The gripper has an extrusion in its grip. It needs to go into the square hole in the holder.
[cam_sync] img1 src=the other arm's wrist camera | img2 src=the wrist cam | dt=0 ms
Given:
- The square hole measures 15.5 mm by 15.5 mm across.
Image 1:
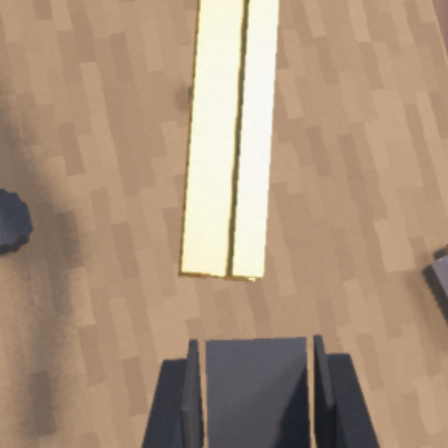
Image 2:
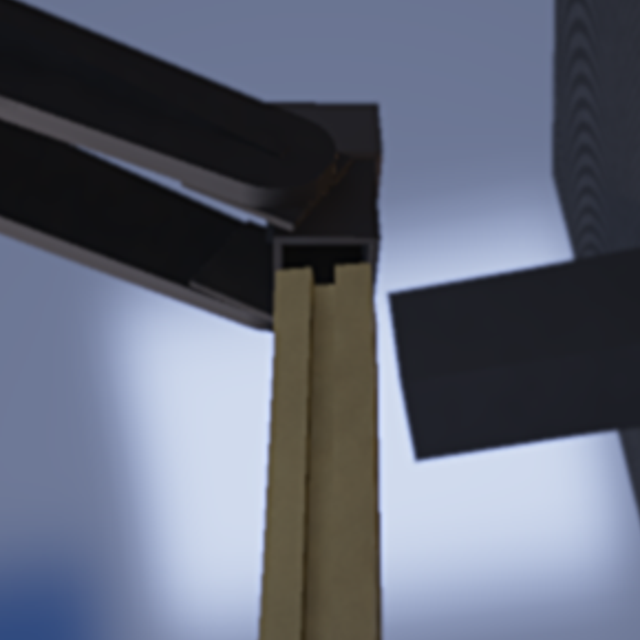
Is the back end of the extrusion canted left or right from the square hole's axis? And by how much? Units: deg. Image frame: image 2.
left, 2 degrees
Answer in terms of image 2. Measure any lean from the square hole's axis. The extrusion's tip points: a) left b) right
b
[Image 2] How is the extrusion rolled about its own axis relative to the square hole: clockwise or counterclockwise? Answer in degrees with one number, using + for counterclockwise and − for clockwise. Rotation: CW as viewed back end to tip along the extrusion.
9
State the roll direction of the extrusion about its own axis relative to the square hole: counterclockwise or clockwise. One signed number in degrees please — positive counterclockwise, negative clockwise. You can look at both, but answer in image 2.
9
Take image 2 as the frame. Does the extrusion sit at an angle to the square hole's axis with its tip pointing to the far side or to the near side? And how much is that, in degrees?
near side, 5 degrees
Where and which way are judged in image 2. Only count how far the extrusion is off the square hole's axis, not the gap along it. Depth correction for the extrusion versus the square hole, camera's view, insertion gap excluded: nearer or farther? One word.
farther
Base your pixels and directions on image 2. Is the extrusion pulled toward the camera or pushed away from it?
pulled
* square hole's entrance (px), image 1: (255, 340)
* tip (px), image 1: (218, 276)
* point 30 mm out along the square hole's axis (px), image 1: (250, 188)
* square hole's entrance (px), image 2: (325, 278)
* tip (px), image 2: (329, 299)
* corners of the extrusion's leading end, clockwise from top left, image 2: (276, 270), (370, 263), (378, 325), (290, 332)
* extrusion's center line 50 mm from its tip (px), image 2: (324, 571)
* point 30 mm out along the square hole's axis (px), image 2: (330, 407)
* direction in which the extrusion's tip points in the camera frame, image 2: [0.02, -0.86, 0.51]
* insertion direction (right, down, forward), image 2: [-0.02, -0.81, 0.59]
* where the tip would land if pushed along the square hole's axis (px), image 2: (326, 248)
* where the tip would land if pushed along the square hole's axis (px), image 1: (220, 341)
